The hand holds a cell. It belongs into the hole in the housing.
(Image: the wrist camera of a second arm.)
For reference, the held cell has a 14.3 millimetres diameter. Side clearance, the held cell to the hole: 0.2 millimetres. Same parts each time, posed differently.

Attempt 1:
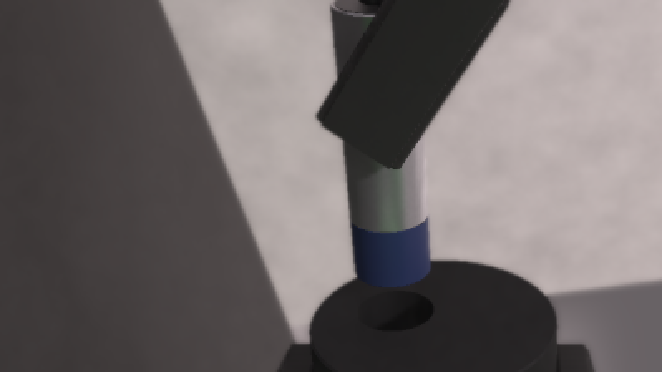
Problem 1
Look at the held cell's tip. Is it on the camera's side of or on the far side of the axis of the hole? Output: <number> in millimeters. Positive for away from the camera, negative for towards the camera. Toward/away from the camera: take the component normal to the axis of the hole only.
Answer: 0.0
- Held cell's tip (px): (392,269)
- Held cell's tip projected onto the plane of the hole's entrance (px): (395,310)

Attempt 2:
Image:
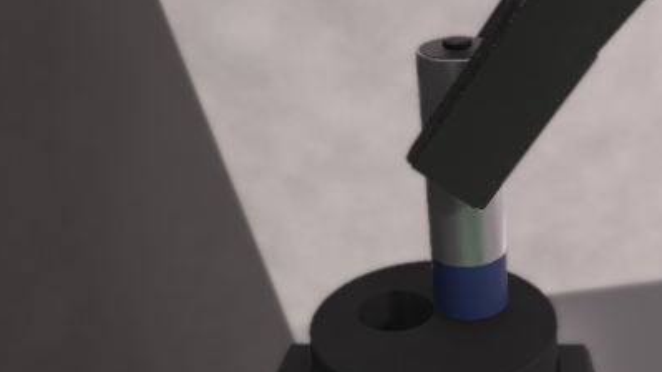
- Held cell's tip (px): (471,302)
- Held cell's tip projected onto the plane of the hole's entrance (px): (471,307)

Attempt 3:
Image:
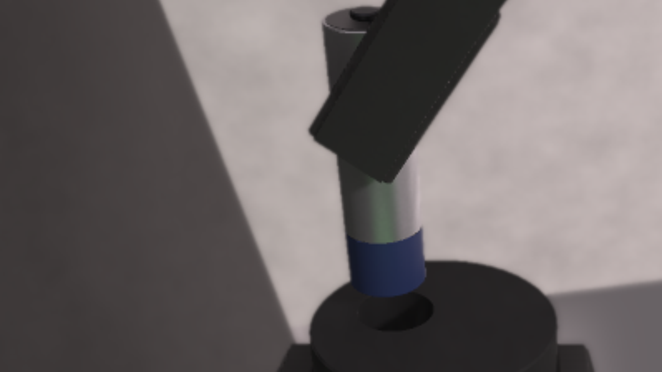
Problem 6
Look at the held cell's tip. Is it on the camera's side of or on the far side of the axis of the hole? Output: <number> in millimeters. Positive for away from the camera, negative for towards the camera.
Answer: 1.2
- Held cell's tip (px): (388,278)
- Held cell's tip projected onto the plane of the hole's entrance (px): (390,307)

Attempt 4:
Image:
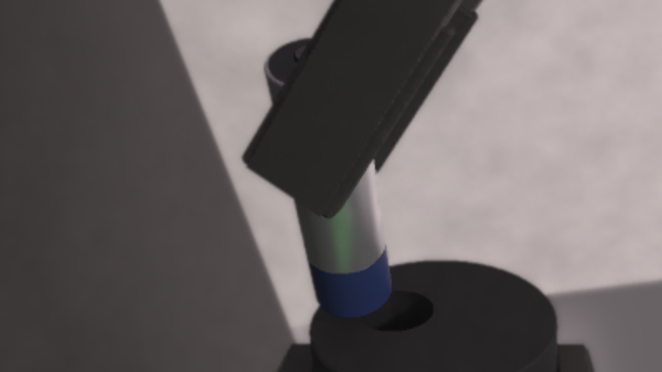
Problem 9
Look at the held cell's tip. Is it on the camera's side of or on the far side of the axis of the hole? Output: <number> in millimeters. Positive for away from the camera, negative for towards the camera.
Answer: -1.5
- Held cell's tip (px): (353,290)
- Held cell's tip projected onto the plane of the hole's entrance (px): (356,317)

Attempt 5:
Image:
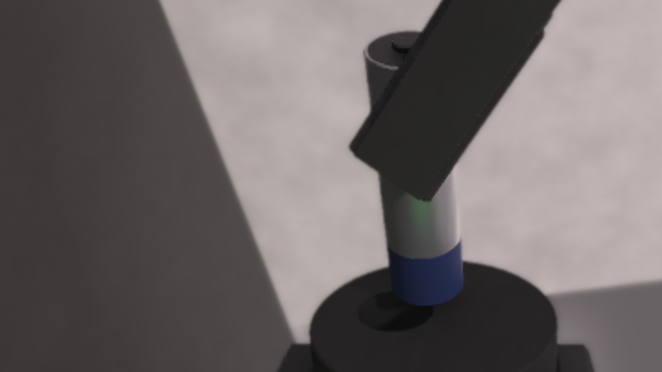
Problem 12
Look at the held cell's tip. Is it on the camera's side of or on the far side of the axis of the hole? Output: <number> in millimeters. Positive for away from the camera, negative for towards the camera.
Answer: 5.1
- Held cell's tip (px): (427,283)
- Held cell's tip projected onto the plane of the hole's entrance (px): (428,294)

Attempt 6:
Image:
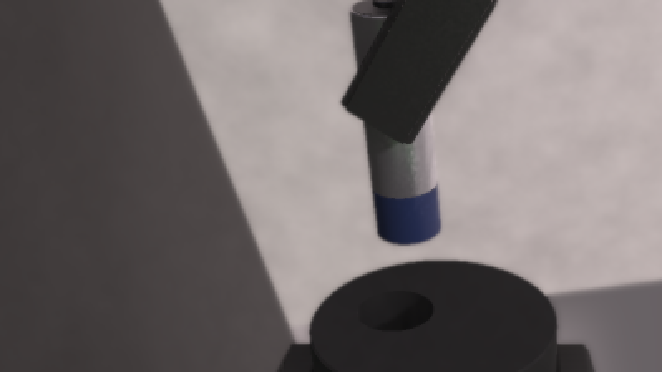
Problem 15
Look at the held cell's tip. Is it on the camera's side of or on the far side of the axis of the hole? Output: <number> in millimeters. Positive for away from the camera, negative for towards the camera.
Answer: 32.1
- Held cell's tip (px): (409,230)
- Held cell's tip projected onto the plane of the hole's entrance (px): (409,232)

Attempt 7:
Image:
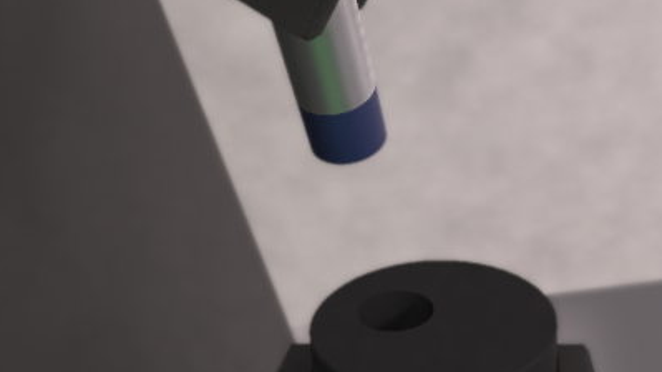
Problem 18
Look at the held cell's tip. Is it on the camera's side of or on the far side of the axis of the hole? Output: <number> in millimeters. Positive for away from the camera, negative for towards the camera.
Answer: 10.6
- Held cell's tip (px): (349,140)
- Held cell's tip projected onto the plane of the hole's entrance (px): (362,285)
